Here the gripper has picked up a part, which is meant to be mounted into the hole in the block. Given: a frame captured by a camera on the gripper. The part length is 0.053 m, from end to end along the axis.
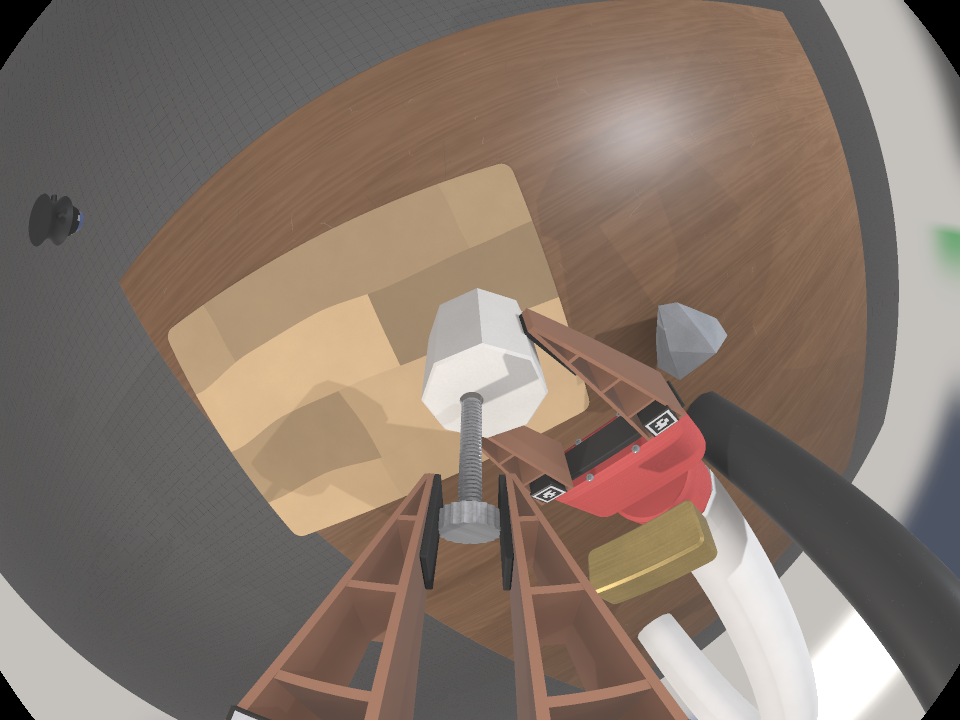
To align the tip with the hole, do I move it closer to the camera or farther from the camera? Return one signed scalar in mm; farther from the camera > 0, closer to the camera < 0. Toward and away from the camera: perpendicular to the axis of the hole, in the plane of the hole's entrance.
-0.4
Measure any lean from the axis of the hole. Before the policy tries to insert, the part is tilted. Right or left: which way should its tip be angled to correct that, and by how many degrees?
Left, 3 degrees
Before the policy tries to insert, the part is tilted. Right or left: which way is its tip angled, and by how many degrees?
Right, 3 degrees
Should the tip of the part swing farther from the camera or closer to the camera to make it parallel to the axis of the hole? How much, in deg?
4 degrees farther
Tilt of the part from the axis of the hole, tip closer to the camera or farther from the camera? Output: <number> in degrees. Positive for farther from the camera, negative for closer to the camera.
-4
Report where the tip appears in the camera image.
(471, 403)
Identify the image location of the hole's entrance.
(471, 400)
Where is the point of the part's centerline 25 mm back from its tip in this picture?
(470, 457)
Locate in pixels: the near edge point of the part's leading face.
(471, 396)
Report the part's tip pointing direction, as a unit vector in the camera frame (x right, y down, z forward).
[0.00, -0.68, 0.74]
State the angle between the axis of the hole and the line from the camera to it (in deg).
44
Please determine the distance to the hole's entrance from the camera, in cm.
13.8 cm
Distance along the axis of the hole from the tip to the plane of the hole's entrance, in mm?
1.3 mm
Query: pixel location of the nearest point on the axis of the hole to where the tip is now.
(471, 402)
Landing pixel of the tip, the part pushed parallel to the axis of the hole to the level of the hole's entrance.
(471, 401)
